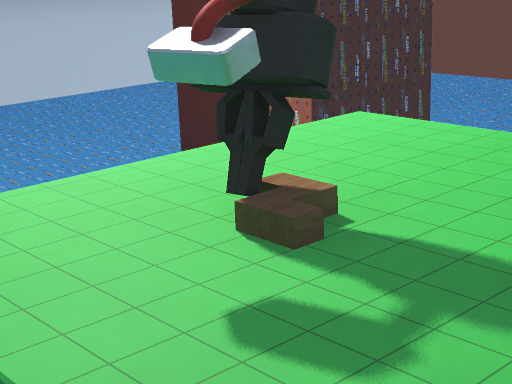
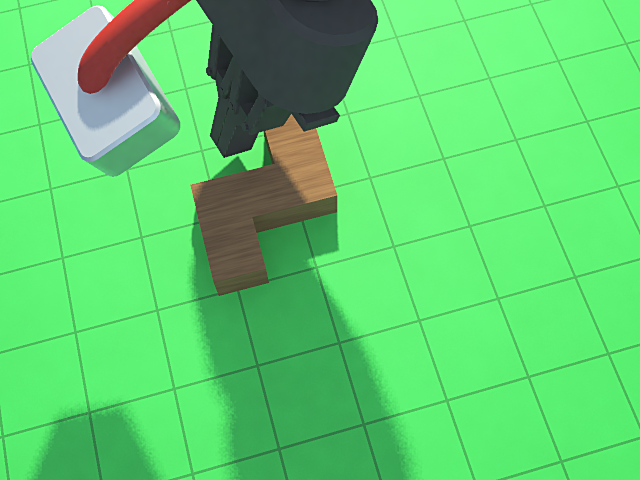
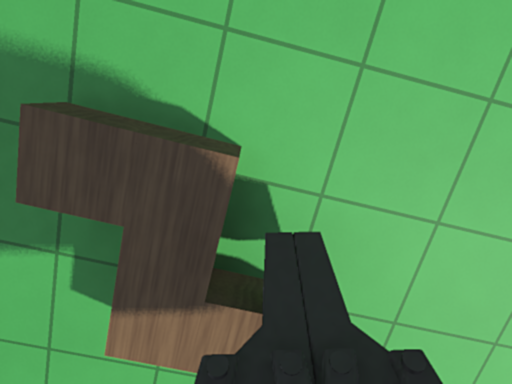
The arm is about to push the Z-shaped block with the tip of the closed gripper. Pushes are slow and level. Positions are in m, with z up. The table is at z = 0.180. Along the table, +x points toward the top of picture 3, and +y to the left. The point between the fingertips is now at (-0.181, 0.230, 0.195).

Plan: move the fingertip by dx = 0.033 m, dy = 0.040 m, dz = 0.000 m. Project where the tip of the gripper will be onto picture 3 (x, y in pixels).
(160, 154)

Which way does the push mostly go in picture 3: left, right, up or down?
left

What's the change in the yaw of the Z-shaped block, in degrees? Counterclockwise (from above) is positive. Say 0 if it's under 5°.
30

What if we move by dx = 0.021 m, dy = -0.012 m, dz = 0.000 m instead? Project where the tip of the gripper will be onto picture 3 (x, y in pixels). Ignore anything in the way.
(332, 191)

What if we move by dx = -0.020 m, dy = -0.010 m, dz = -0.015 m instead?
(309, 282)

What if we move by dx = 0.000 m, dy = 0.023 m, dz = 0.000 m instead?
(220, 253)
